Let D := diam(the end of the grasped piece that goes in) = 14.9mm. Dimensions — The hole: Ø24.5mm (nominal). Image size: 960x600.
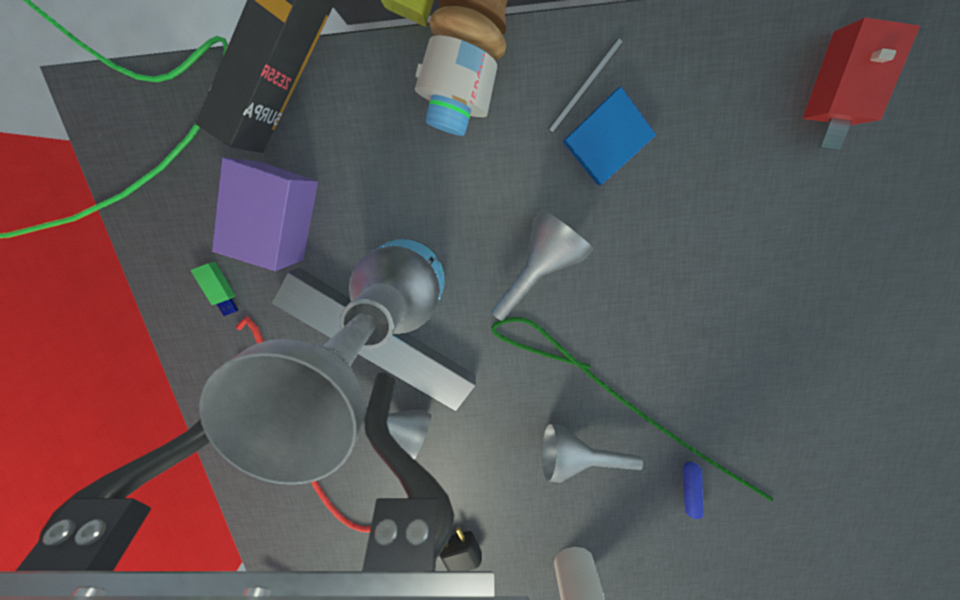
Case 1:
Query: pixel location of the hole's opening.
(366, 324)
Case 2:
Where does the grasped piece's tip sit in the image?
(364, 323)
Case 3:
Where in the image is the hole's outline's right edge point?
(389, 324)
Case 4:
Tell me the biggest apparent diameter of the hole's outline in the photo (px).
47 px
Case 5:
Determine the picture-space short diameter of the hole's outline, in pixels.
41 px
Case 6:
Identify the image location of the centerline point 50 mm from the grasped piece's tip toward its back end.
(325, 369)
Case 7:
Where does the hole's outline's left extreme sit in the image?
(343, 324)
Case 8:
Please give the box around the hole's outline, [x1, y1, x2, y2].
[343, 303, 389, 345]
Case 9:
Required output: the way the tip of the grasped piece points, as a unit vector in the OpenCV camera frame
[0.00, -0.30, 0.95]
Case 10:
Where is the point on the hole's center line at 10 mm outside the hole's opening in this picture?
(360, 332)
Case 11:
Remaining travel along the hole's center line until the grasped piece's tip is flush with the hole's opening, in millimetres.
0.2 mm
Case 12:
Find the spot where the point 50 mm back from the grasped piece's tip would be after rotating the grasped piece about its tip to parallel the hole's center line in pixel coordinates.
(325, 369)
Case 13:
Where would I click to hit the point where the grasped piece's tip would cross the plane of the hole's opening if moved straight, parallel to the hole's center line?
(364, 323)
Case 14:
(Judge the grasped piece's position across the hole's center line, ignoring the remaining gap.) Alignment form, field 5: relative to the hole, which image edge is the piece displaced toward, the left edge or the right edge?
Left edge
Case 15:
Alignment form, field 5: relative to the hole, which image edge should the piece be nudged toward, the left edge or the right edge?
Right edge
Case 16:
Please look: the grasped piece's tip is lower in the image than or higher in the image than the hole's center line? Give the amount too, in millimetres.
higher, 0.8 mm
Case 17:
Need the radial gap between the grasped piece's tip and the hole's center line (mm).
1.2 mm
